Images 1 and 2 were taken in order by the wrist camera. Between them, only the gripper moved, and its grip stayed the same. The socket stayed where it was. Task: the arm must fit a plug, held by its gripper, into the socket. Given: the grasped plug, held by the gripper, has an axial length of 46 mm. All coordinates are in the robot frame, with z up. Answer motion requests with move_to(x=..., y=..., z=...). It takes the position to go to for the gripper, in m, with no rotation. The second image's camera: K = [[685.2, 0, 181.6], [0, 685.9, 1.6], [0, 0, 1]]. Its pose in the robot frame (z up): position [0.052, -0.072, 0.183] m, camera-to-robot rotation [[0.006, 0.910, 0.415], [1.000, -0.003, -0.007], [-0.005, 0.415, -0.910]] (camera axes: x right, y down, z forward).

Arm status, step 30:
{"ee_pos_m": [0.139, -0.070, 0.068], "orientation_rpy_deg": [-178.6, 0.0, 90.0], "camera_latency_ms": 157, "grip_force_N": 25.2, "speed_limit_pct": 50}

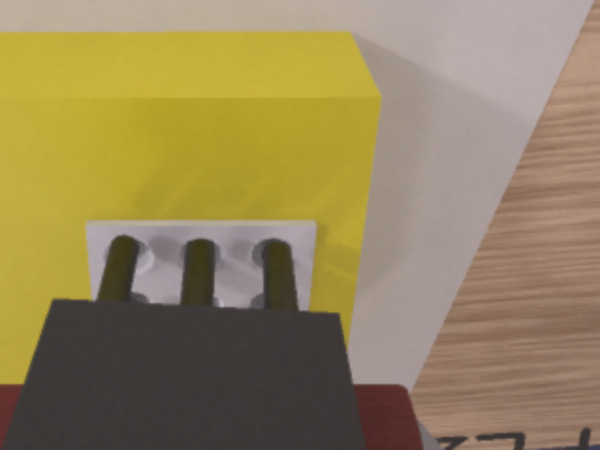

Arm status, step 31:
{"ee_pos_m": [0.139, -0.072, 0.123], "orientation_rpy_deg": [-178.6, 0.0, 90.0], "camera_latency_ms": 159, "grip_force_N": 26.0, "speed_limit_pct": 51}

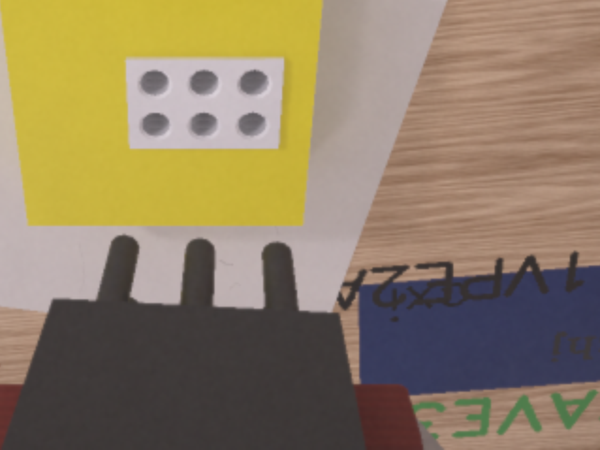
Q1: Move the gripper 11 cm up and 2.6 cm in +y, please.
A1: move_to(x=0.139, y=-0.046, z=0.233)
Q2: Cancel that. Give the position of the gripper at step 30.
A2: [0.139, -0.070, 0.068]
